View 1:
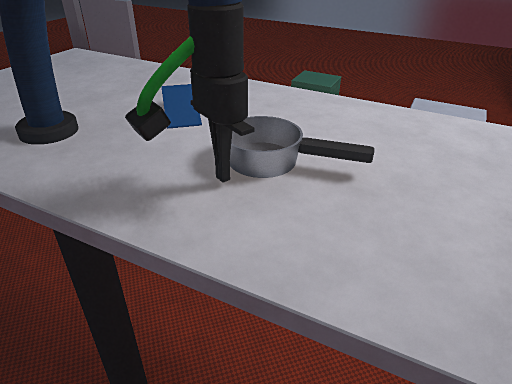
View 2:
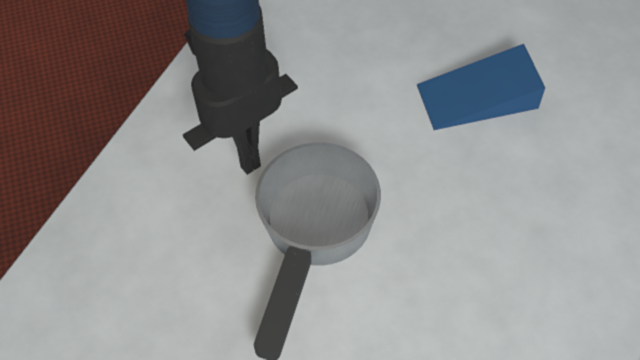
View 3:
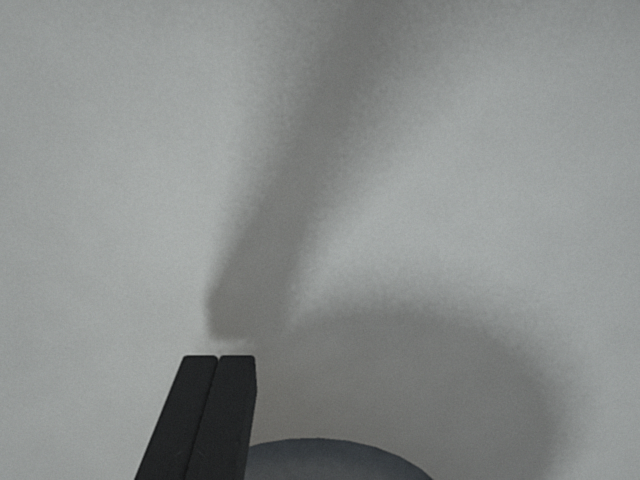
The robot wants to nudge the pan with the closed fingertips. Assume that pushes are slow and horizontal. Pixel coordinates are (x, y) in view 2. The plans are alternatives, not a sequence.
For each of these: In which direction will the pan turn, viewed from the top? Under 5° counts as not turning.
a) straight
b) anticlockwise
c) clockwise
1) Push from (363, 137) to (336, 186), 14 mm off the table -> a
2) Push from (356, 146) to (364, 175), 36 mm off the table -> c
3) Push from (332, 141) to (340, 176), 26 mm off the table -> c
